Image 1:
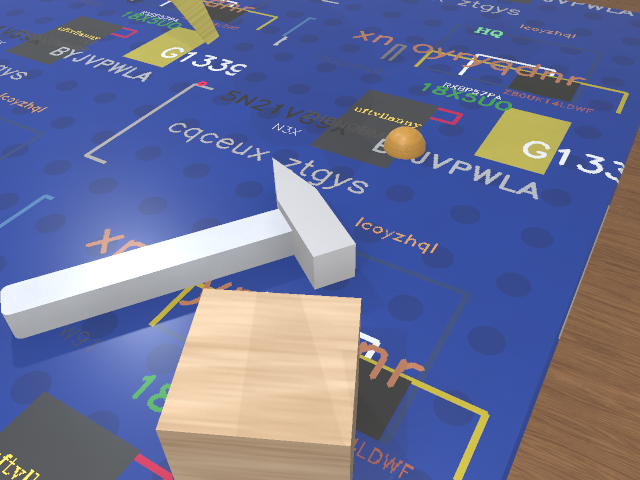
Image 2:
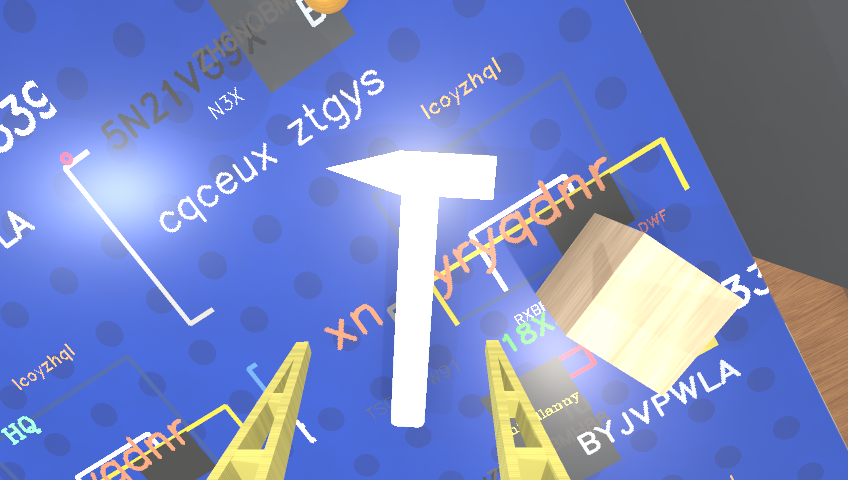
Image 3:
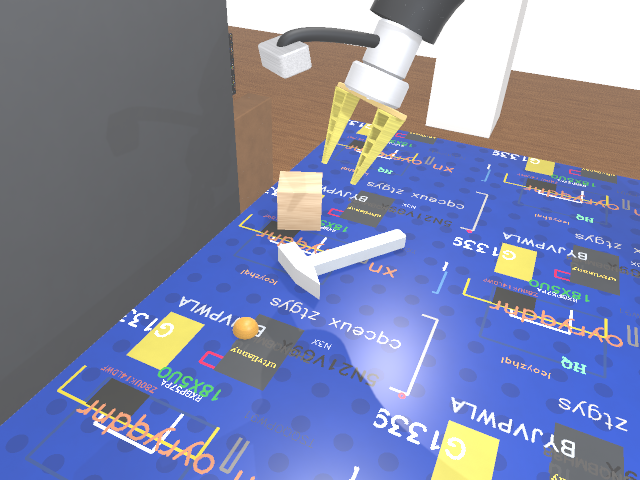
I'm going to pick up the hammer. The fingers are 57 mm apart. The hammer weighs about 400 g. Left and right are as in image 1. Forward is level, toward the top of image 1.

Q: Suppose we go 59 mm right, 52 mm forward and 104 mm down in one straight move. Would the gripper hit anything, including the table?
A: No.
